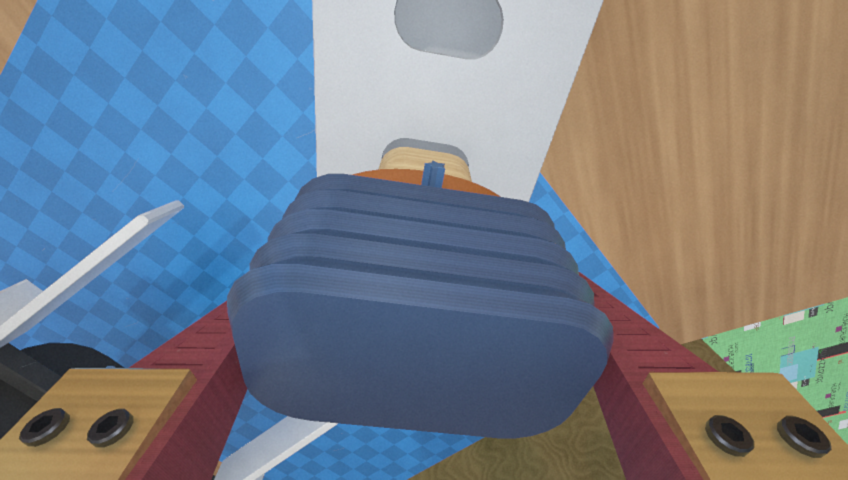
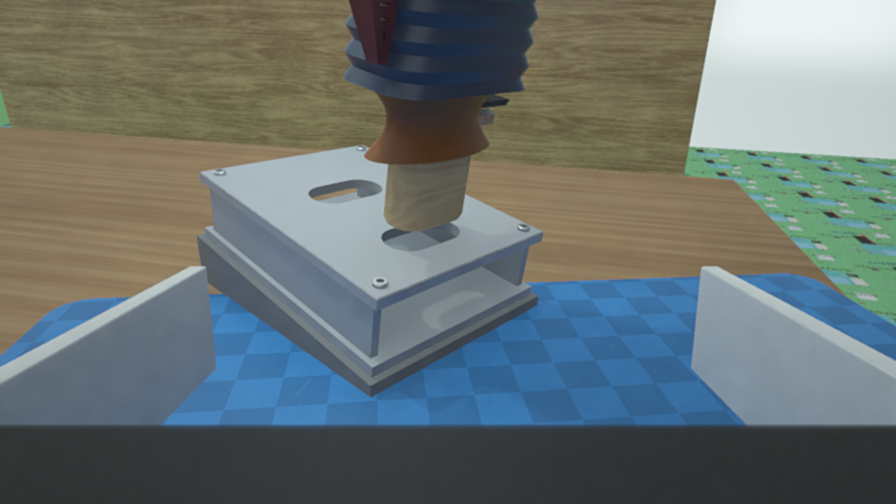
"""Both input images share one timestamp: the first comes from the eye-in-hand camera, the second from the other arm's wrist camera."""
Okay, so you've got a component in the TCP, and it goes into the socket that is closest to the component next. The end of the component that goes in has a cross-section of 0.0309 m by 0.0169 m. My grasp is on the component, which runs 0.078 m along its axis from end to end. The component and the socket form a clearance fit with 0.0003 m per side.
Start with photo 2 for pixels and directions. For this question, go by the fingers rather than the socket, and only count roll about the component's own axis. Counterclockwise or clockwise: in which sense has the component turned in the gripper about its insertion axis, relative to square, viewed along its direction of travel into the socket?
Clockwise
